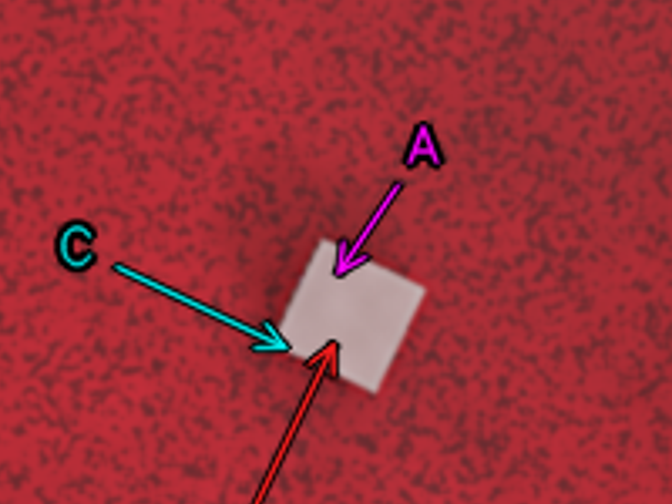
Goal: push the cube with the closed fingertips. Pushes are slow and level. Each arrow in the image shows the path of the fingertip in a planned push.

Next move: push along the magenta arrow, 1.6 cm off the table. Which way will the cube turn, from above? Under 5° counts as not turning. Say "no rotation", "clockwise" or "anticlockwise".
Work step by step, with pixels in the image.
The push goes from (398, 185) to (339, 271).
In the image, it goes mostly down.
The center of mass is at (345, 315).
The push's line passes left of the center of mass.
Pushing down, left of the center of mass, turns it counterclockwise.
Answer: anticlockwise
